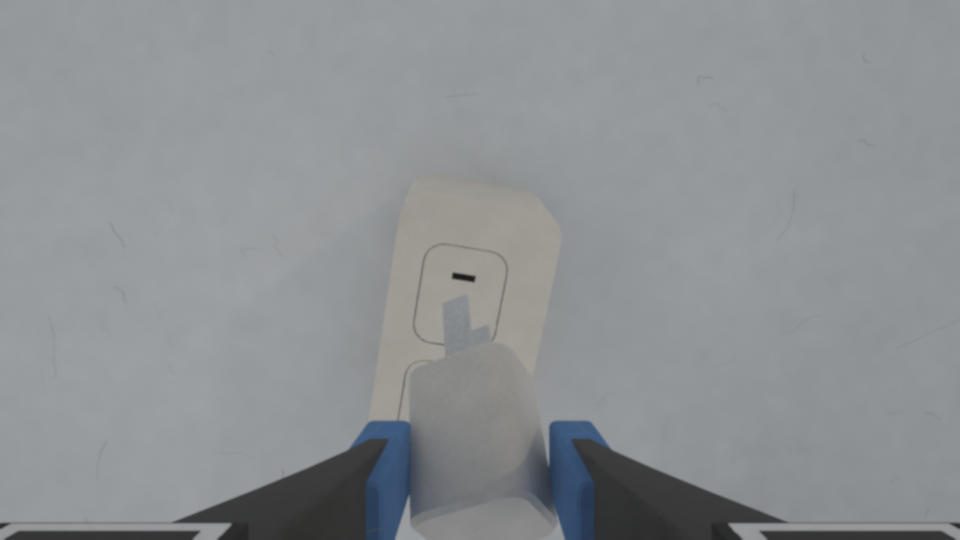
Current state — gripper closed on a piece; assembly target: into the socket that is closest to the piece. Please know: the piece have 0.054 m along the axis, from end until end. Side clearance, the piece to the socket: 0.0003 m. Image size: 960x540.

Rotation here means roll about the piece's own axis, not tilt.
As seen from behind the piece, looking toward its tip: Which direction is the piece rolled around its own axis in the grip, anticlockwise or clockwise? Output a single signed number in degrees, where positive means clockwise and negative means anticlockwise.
-25
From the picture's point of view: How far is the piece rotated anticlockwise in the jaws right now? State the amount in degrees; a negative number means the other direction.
+25
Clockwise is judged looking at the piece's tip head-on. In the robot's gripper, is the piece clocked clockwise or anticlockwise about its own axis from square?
Clockwise
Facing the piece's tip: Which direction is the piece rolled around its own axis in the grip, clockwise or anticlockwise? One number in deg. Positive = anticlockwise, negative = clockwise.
-25
